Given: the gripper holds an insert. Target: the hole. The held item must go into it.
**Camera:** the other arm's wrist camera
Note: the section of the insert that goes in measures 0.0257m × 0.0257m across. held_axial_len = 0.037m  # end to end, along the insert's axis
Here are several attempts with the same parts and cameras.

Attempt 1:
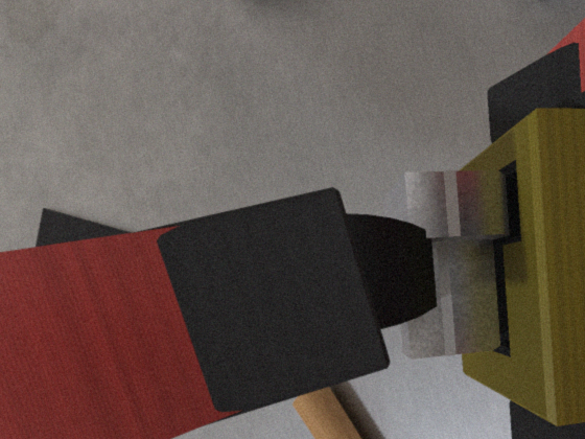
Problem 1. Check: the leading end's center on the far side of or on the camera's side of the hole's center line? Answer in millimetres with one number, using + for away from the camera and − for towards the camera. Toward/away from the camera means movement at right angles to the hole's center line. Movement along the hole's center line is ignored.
0
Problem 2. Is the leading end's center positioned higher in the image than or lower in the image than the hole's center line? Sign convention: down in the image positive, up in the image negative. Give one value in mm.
0

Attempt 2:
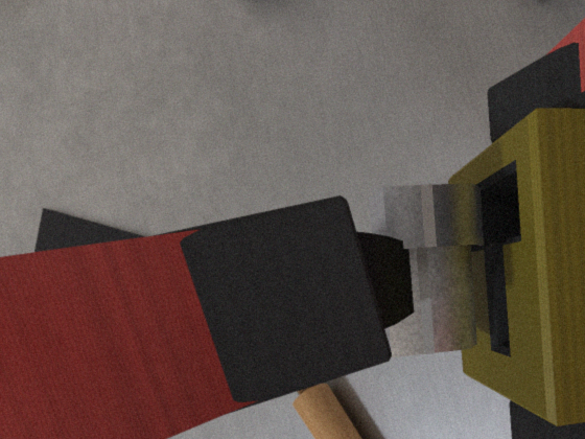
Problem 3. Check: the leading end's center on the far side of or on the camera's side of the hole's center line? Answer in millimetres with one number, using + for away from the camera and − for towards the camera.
6

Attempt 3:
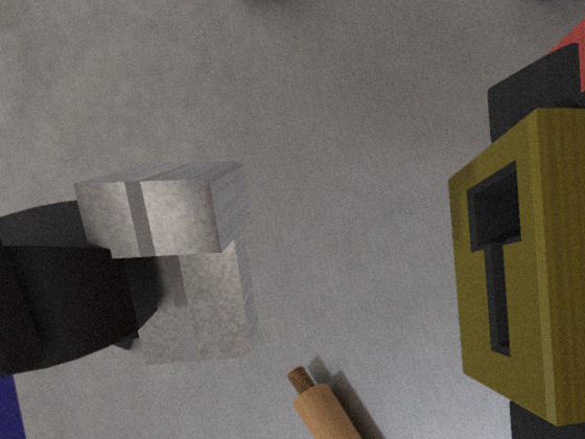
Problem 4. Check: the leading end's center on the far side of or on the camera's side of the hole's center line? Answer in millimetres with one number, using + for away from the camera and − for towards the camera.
0
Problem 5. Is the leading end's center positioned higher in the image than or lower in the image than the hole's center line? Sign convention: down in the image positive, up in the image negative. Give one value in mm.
-3

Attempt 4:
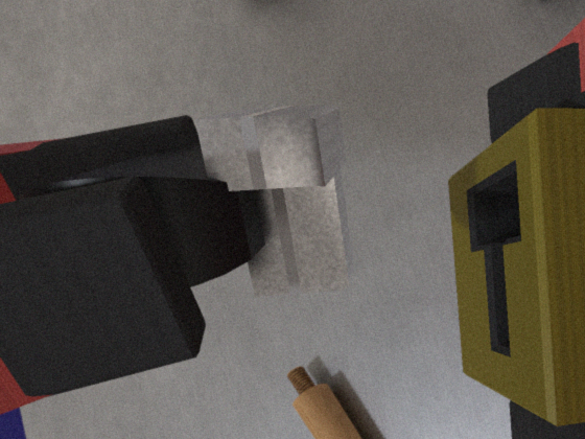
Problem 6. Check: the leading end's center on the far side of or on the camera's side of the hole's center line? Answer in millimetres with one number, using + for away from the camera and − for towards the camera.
2
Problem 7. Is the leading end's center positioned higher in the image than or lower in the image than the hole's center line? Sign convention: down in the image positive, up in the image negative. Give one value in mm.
-11

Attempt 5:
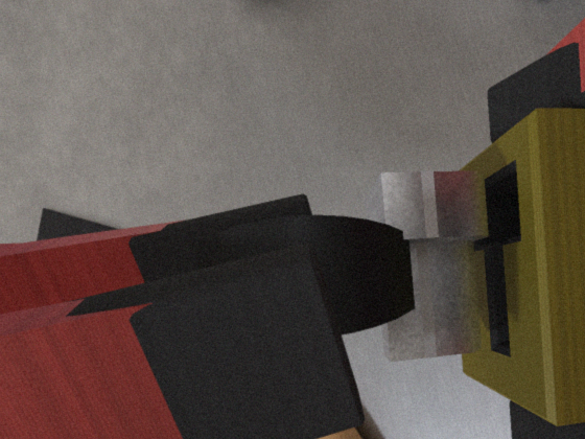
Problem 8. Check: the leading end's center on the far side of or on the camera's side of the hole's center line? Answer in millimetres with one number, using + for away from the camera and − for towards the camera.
0
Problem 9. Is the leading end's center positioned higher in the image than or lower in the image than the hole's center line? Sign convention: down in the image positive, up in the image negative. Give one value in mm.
0

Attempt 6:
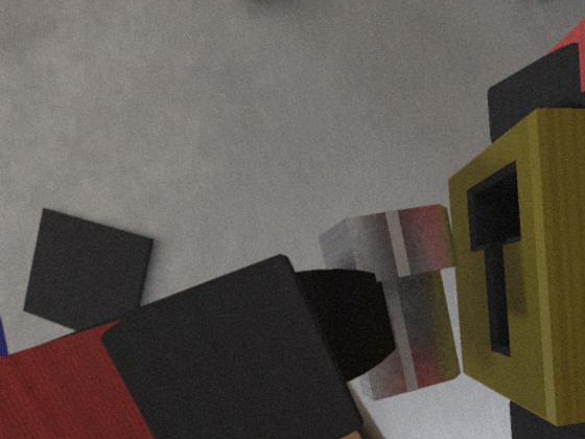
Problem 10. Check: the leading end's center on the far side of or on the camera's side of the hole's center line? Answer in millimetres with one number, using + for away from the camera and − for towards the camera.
1
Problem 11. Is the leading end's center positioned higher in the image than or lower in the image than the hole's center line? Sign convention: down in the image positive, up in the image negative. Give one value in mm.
4

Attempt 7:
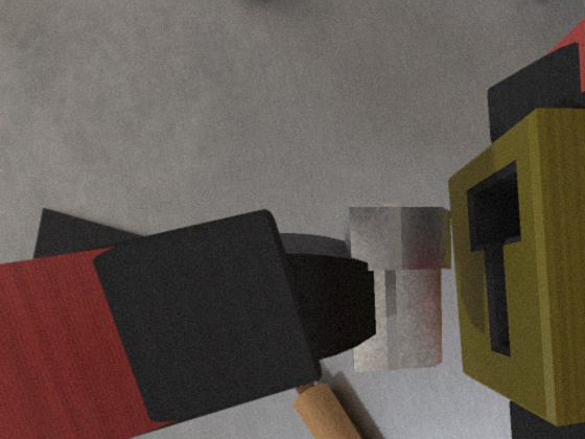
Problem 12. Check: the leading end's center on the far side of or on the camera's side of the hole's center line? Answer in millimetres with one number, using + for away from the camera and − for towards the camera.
6
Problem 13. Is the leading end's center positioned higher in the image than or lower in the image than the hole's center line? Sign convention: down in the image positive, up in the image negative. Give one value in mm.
2

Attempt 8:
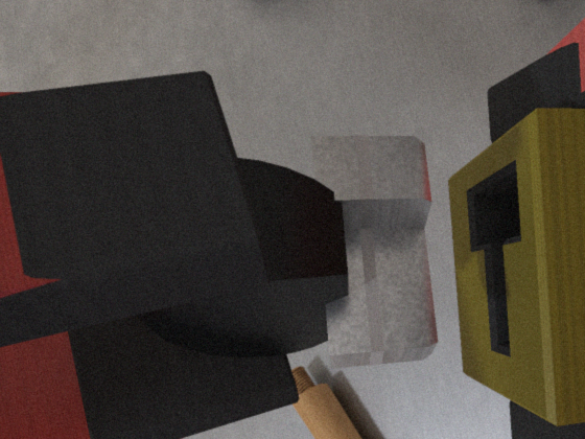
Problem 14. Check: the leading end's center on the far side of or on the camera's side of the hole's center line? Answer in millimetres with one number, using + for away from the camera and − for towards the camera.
-7
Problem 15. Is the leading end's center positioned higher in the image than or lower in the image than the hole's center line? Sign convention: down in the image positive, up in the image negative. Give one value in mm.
-1
